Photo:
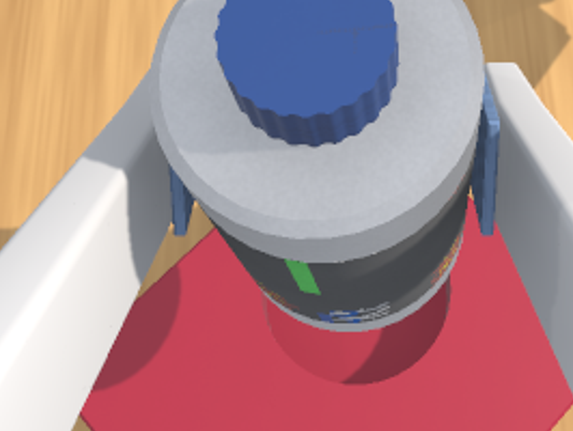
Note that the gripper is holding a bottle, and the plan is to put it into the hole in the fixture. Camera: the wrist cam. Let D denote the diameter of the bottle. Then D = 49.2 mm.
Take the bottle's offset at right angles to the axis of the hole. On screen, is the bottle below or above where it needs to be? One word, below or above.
above
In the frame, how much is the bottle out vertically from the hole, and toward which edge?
0.9 mm, toward the top edge
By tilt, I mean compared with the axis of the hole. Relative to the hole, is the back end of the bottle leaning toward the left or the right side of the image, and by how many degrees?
Toward the left side, 2 degrees
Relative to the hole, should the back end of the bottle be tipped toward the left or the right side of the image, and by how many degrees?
Toward the right side, 2 degrees
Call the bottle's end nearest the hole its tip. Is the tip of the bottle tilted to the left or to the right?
The tip is tilted to the right.
